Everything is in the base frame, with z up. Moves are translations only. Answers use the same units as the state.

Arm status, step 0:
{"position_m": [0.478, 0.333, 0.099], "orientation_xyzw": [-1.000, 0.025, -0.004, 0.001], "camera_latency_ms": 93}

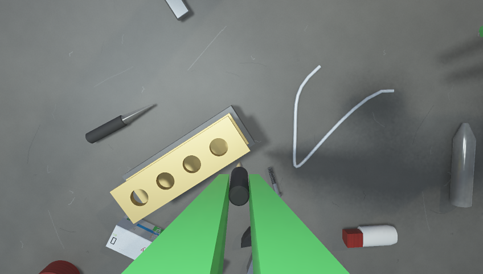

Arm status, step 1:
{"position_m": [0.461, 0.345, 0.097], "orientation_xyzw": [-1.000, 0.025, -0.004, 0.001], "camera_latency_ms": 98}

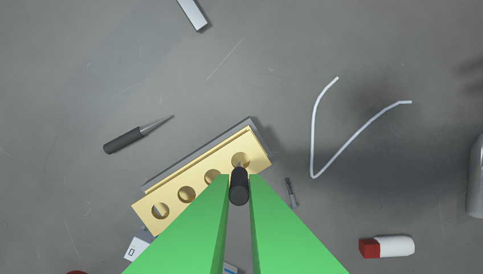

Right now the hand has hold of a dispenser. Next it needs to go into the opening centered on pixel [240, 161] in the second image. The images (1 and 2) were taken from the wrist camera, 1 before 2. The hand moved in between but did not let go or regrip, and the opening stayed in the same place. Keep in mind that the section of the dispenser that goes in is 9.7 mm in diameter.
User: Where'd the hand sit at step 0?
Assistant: [0.478, 0.333, 0.099]
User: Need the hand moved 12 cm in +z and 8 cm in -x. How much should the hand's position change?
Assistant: [-0.080, 0.000, 0.120]
